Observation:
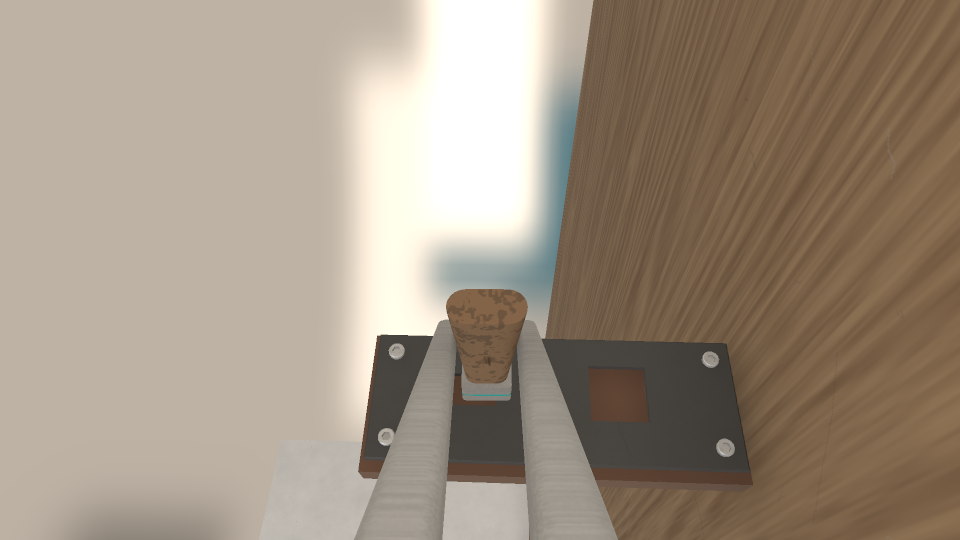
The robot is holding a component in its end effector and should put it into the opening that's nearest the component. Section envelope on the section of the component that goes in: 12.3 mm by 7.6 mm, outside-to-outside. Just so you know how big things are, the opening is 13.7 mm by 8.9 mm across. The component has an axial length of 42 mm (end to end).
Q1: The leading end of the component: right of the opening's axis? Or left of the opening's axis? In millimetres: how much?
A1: 4 mm right

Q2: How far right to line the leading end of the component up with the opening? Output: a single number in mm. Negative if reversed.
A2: -4

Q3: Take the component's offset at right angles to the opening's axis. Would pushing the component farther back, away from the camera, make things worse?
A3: No

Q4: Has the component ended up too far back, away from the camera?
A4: No

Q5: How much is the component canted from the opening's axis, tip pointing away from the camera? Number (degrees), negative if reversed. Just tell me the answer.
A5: -2

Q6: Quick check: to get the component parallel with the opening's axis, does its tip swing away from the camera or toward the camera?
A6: away

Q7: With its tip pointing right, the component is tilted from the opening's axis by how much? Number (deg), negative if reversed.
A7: -1

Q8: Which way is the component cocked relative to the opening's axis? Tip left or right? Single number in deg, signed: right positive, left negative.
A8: -1

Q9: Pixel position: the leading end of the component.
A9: (486,387)

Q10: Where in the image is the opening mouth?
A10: (472,389)

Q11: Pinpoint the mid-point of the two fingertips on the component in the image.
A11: (486,327)

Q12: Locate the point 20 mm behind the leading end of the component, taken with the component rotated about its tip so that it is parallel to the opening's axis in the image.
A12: (485,356)

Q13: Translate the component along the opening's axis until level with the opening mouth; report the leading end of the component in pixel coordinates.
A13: (486,397)
